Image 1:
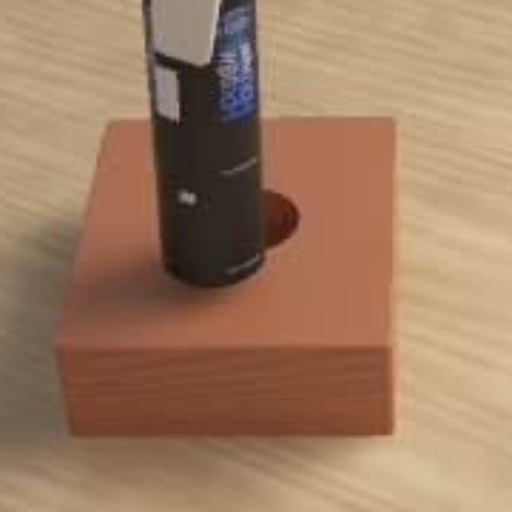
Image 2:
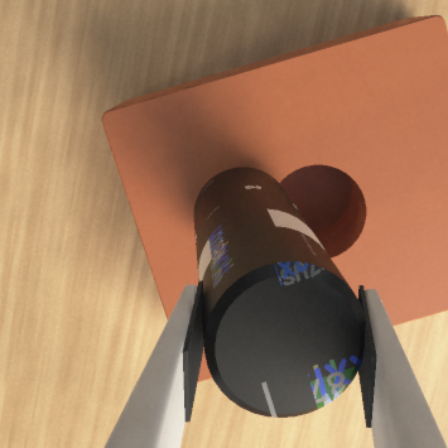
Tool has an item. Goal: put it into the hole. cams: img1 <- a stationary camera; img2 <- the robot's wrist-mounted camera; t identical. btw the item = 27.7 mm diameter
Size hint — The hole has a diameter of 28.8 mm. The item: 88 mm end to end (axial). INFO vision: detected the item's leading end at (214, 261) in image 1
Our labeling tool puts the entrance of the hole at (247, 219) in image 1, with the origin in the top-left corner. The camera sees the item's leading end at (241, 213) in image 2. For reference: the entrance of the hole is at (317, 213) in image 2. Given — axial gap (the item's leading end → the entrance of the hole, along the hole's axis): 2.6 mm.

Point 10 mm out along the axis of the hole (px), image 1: (244, 190)
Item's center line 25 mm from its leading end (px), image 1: (209, 181)
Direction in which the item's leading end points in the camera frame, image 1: [0.00, 0.85, 0.52]
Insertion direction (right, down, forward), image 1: [0.03, 0.80, 0.60]
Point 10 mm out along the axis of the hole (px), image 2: (321, 222)
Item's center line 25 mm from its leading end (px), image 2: (250, 237)
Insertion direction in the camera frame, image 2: [-0.04, -0.16, 0.99]
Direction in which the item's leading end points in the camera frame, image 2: [-0.13, -0.15, 0.98]
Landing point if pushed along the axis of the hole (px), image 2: (241, 210)
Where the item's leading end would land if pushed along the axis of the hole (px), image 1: (215, 268)
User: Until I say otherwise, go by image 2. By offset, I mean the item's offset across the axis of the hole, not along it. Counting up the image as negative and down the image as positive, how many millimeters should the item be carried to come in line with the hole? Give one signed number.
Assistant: +1 mm
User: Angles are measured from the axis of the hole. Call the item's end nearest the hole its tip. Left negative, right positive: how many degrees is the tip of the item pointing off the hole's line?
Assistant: -5.2°
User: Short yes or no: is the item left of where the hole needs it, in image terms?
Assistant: Yes
